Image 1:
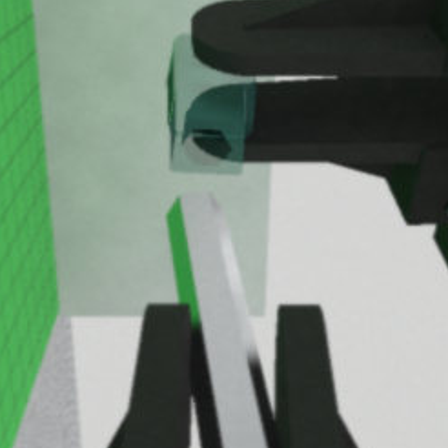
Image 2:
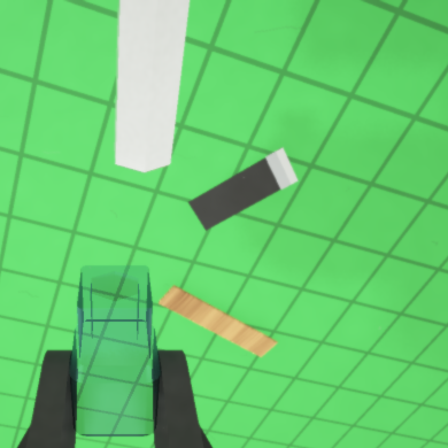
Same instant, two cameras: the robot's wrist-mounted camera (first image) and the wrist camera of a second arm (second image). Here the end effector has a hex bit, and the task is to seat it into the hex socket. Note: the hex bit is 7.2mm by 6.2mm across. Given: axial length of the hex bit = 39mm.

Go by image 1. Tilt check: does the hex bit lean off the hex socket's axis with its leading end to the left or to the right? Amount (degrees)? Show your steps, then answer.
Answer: Leading end at [194, 210]
30 mm back along its center line: [235, 420]
If it were straight, that would be at [172, 427]
The difference has a component of 62.5 px to the right
At about 10.86 px/mm, that's 62.5 / 10.86 = 5.8 mm
Its tail end leans asin(5.8 / 30) = 11° that way, so its leading end points to the left
Answer: Left, 11°
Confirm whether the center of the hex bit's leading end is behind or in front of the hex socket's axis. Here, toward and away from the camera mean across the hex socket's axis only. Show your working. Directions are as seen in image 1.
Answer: Image 1: leading end at [194, 210], hex socket at [206, 147]
Image 2: leading end at [141, 159], hex socket at [114, 285]
Let g be the gap along the axis, d the offset away from image 1's camera, and s the offset to the right in image 1
s ≈ -0.8 mm
In image 1 it looks 7.8 mm out along the axis: 0.6 g + 0.8 d + 0.01 s = 7.8
In image 2 it looks 14.7 mm out along the axis: 0.84 g + 0.03 d - 0.54 s = 14.7
Solving: g = 17.1 mm, d = -3.1 mm
Answer: In front
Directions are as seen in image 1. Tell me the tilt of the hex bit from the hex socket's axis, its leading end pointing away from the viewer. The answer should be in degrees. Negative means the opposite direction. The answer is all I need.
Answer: 2
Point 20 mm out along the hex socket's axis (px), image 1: [197, 244]
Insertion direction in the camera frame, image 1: [0.03, -0.64, 0.77]
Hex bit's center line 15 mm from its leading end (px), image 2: [151, 16]
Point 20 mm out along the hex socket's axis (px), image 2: [114, 136]
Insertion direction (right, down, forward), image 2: [0.00, 0.85, 0.53]
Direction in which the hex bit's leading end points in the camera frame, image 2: [-0.02, 0.73, 0.68]
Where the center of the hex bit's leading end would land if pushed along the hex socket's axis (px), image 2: [137, 282]
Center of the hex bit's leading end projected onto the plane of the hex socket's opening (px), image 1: [202, 130]
